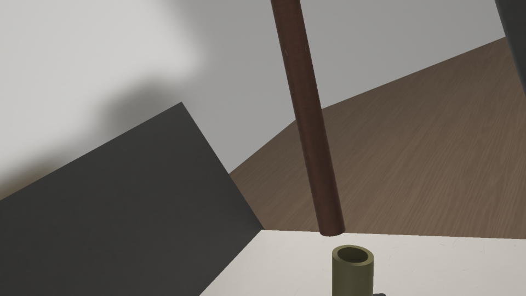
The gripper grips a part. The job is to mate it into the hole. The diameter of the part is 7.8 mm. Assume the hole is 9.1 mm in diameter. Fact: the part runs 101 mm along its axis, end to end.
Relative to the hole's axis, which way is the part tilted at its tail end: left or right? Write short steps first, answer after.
Tip at (332, 230)
50 mm back along its center line: (298, 66)
If it were straight, that would be at (332, 60)
The difference has a component of 33.9 px left
At about 3.64 px/mm, that's 33.9 / 3.64 = 9.3 mm
Its tail end leans asin(9.3 / 50) = 11° that way, so its tip points right
=> left
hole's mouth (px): (352, 254)
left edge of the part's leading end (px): (319, 231)
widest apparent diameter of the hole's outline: 31 px
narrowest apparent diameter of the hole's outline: 15 px
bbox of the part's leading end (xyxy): [319, 225, 345, 236]
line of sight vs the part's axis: 65°
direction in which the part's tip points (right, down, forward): [0.22, 0.96, 0.14]
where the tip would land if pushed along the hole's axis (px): (332, 252)
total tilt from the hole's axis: 11°
